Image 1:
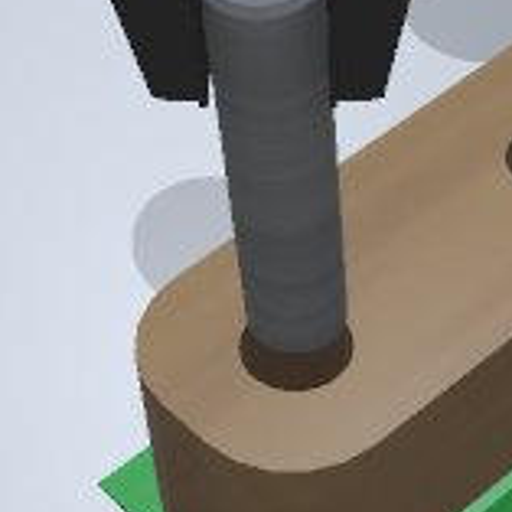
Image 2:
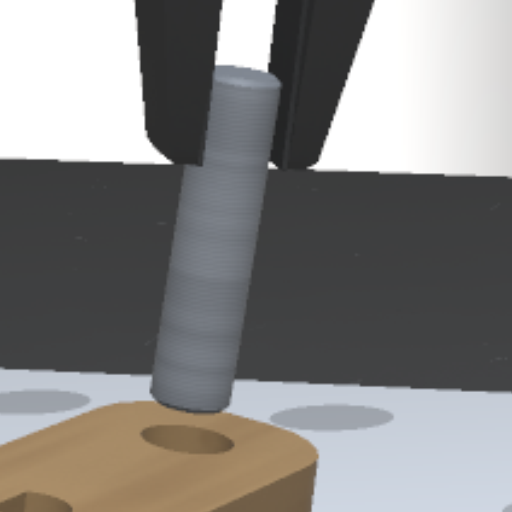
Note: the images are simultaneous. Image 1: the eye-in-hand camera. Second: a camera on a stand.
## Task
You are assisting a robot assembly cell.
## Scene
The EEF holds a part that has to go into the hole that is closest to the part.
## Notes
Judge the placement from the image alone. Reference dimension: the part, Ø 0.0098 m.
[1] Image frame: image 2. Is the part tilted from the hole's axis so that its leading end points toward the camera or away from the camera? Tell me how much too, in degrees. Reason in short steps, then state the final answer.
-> If it were straight, the part would be seen about 74° from end-on
It's seen about 74° from end-on
Its tail end leans 74 - 74 = 0°
=> 0°

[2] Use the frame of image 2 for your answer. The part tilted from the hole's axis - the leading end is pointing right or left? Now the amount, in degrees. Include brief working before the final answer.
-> Leading end at (189, 403)
30 mm back along its center line: (226, 164)
If it were straight, that would be at (218, 163)
The difference has a component of 8.2 px right
At about 8.41 px/mm, that's 8.2 / 8.41 = 1.0 mm
Its tail end leans asin(1.0 / 30) = 2° that way, so its leading end points left
=> Left, 2°

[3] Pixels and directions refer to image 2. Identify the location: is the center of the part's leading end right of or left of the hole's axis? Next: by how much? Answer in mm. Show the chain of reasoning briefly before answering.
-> Leading end at (189, 403), hole at (187, 439)
Gap along the axis ≈ 4.5 mm
Pushed straight in, it lands at (184, 438)
Its miss has a component of 2.7 px left
Scale that way ≈ 8.25 px/mm
Offset = 2.7 / 8.25 = 0.3 mm
=> Left, 0.3 mm
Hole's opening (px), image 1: (296, 345)
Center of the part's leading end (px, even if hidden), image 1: (297, 318)
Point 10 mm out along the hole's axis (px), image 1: (292, 277)
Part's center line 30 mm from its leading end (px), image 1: (272, 81)
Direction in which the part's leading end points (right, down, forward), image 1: [0.04, 0.55, 0.83]
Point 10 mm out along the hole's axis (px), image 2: (197, 360)
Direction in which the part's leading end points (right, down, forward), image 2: [-0.13, 0.97, 0.23]
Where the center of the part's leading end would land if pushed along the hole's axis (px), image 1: (299, 347)
